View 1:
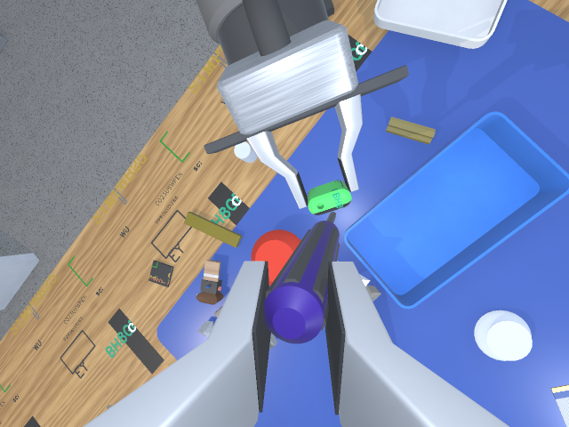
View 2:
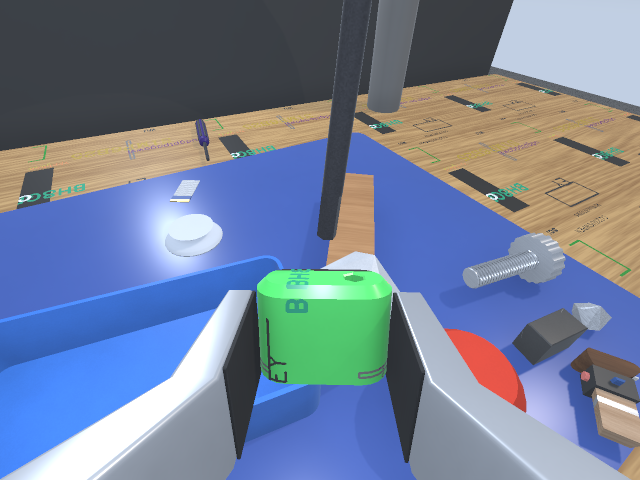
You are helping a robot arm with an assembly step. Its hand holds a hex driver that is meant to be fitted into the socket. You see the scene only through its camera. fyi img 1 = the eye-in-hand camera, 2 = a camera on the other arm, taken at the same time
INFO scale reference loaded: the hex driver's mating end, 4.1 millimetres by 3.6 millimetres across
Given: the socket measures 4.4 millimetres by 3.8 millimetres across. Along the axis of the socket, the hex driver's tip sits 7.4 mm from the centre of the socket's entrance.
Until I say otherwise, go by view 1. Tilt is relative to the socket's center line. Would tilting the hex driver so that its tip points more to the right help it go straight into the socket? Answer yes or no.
no
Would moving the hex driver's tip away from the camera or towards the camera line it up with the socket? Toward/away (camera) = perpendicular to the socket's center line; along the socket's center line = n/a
towards
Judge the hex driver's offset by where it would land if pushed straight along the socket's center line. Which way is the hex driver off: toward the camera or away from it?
Away from the camera, 4.1 mm.
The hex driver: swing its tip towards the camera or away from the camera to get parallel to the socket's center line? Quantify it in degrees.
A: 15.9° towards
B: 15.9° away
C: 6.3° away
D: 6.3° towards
A
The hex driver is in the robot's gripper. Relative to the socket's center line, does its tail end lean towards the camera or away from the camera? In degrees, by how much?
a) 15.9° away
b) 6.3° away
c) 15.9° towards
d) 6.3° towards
c
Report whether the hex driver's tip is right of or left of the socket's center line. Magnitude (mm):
6.1 mm right
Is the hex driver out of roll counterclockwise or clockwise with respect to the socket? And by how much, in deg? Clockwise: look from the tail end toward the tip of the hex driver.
Can't tell exactly from this view: somewhere between 38.0° clockwise and 7.0° clockwise. A closer look or another angle would help.
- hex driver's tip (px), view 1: (333, 214)
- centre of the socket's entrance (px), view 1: (320, 206)
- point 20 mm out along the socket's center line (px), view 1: (323, 219)
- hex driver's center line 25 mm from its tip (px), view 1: (329, 222)
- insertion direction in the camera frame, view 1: [0.04, -0.40, 0.92]
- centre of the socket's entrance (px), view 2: (354, 277)
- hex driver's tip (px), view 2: (326, 236)
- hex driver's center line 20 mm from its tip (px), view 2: (338, 141)
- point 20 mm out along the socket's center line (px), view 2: (357, 177)
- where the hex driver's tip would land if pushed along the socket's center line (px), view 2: (325, 268)
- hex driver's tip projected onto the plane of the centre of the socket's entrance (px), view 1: (331, 209)
